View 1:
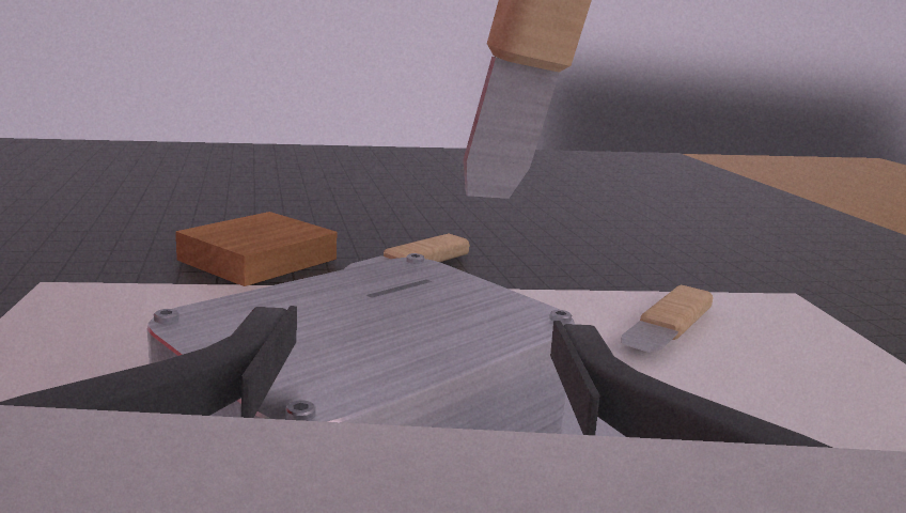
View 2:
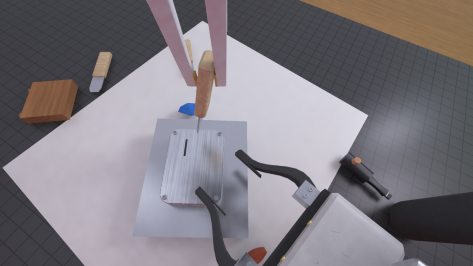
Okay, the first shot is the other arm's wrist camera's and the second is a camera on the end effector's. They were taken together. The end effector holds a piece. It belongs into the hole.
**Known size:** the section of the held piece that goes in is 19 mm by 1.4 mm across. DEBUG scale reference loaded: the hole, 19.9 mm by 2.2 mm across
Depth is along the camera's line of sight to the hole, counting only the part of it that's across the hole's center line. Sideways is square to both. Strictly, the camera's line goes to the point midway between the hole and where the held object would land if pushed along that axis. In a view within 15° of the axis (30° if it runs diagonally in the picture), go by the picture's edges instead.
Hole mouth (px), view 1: (400, 288)
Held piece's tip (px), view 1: (487, 196)
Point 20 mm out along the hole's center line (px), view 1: (403, 209)
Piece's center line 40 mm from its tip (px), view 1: (539, 22)
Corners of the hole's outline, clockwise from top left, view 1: (365, 295), (426, 279), (432, 281), (371, 297)
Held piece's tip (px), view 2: (199, 128)
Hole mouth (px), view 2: (185, 147)
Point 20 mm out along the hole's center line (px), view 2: (182, 140)
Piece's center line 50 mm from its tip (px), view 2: (203, 95)
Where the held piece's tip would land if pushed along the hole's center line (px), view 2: (201, 139)
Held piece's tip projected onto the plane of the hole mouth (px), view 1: (479, 299)
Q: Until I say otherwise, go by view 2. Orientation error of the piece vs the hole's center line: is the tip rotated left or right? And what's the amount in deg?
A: Left, 11.3 deg
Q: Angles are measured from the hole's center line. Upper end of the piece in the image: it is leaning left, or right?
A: right
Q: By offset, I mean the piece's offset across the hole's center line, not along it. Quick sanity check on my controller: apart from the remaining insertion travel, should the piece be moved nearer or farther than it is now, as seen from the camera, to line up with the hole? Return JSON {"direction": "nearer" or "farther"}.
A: {"direction": "nearer"}
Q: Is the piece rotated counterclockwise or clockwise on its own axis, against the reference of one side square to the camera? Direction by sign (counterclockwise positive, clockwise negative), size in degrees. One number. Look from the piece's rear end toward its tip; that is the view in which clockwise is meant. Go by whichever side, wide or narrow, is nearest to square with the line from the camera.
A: -8.3
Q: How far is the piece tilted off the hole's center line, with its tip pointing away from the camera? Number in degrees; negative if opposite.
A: -2.1
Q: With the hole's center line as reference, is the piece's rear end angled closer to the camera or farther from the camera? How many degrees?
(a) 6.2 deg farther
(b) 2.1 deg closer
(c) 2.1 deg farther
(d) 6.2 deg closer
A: c
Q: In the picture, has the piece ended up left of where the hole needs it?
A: No
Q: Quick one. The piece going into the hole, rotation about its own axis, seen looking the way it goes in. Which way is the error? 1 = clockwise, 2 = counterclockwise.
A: 1
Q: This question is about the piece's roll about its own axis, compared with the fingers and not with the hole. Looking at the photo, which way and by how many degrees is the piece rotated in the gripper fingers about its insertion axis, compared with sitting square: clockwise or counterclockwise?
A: clockwise, 9.4°
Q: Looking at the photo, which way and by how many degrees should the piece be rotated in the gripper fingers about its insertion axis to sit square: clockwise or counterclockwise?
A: counterclockwise, 9.4°
